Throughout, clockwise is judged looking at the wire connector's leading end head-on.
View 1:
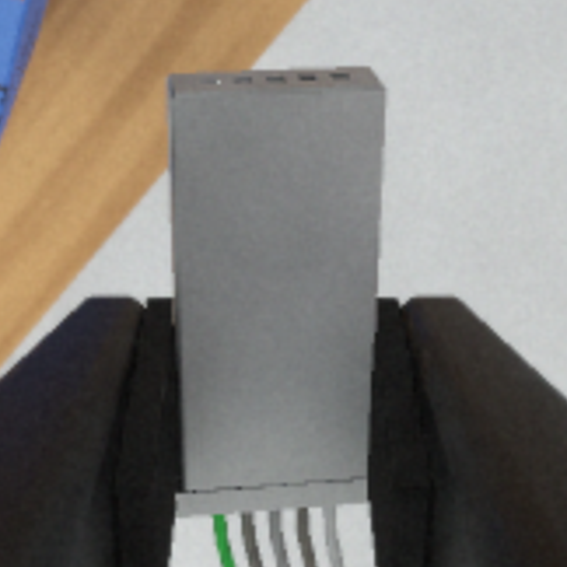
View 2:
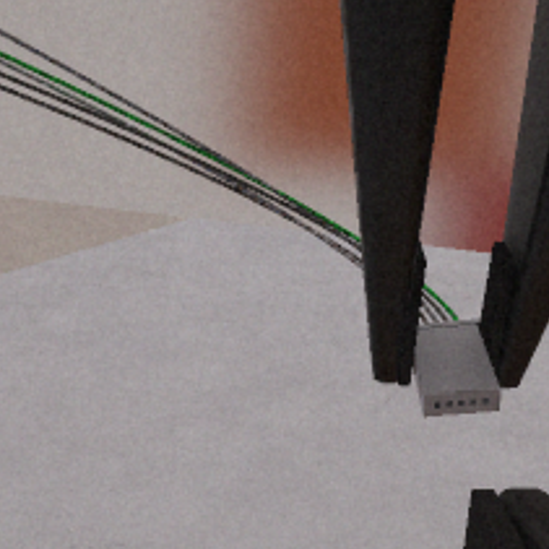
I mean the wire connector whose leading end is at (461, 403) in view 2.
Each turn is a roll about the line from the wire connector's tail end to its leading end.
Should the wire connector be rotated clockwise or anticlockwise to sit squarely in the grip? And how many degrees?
clockwise, 8 degrees
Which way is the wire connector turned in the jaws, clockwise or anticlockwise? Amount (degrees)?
anticlockwise, 8 degrees
